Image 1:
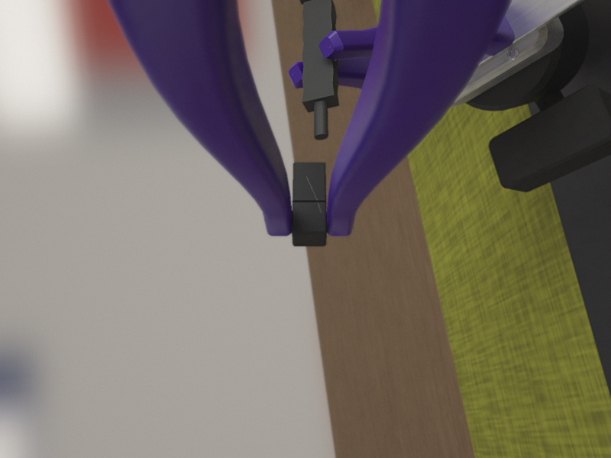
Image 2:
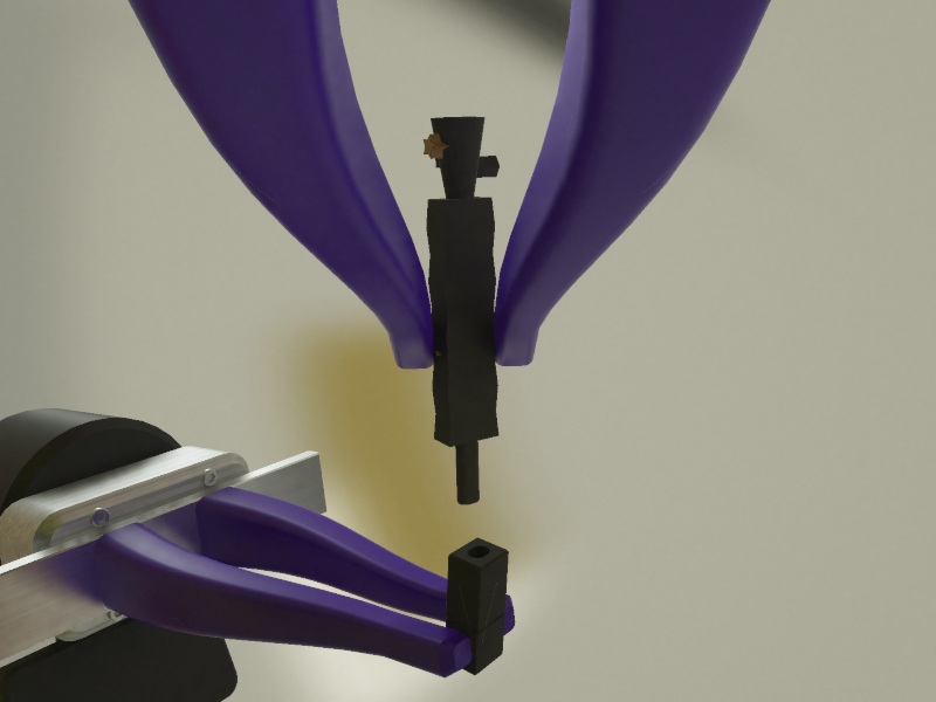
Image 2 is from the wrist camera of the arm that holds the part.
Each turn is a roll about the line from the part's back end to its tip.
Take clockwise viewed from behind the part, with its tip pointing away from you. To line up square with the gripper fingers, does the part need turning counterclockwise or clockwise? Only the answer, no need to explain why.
clockwise

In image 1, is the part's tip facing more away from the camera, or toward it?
toward

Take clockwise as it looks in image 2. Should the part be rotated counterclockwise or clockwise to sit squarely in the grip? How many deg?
clockwise, 32°

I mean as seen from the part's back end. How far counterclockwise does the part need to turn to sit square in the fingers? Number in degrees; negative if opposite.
-32

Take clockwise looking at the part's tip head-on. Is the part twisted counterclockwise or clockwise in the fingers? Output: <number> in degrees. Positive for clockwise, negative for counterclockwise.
32
